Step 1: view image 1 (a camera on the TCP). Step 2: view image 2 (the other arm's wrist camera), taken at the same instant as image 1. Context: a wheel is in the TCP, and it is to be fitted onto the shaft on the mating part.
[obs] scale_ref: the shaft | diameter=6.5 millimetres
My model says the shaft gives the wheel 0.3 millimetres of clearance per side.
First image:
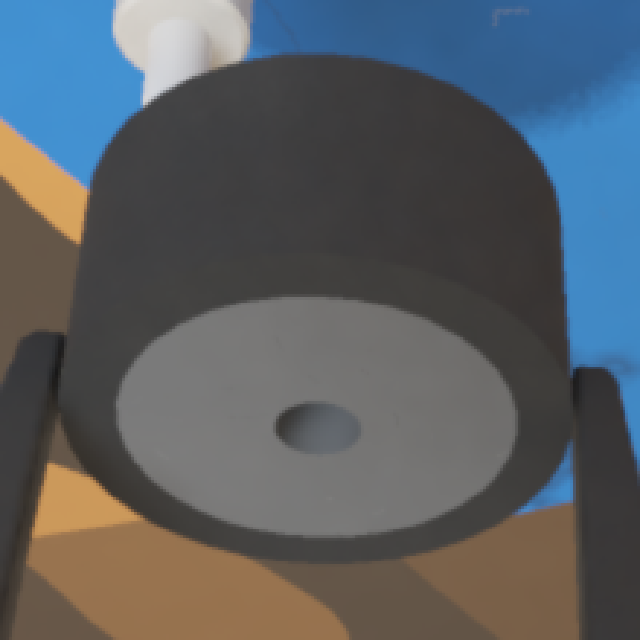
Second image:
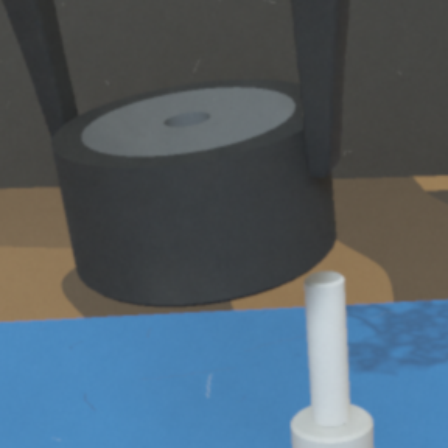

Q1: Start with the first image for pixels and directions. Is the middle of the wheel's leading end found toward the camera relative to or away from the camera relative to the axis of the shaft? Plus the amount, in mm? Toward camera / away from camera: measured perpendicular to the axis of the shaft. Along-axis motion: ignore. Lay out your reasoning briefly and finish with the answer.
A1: The first image: leading end at (326, 233), shaft at (161, 239)
The second image: leading end at (205, 250), shaft at (323, 277)
Let g be the gap along the axis, d the offset away from the first image's camera, and s the offset to the right in the first image
s ≈ 15.1 mm
In the first image it looks -2.4 mm out along the axis: 0.78 g + 0.63 d - 0.04 s = -2.4
In the second image it looks -18.7 mm across the axis (right is positive): 0.51 d - 0.86 s = -18.7
Solving: g = 6.7 mm, d = -11.2 mm
Answer: toward, 11.2 mm
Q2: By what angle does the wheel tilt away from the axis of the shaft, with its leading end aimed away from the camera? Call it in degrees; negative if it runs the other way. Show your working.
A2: Leading end at (326, 233)
20 mm back along its center line: (318, 411)
If it were straight, that would be at (319, 420)
The difference has a component of 8.5 px toward the camera
At about 6.64 px/mm, that's 8.5 / 6.64 = 1.3 mm
Its rear end leans asin(1.3 / 20) = 4° that way, so its leading end points away from the camera
Answer: 4
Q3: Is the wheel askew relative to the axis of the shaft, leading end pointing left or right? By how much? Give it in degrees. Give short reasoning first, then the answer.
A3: Leading end at (326, 233)
20 mm back along its center line: (318, 411)
If it were straight, that would be at (319, 420)
The difference has a component of 1.5 px left
At about 11.99 px/mm, that's 1.5 / 11.99 = 0.1 mm
Its rear end leans asin(0.1 / 20) = 0° that way
Answer: 0°
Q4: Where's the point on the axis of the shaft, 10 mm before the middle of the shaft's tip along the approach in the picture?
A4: (153, 323)
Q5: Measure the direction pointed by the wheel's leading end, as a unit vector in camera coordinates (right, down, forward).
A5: [-0.01, -0.84, 0.54]
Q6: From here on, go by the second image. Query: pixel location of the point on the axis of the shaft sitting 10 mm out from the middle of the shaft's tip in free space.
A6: (320, 219)
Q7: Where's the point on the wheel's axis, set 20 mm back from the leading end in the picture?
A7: (188, 131)
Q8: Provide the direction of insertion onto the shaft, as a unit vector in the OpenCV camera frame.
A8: [0.12, 0.90, 0.43]
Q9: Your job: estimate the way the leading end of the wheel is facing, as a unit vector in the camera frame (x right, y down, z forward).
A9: [0.16, 0.87, 0.47]
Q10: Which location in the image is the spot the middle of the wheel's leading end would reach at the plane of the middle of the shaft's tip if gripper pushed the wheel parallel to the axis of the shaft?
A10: (209, 289)
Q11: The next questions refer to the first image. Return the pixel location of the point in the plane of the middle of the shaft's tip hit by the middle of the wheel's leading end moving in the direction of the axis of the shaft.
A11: (328, 176)
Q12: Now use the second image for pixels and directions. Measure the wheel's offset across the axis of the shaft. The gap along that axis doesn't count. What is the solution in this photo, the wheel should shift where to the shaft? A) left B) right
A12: B
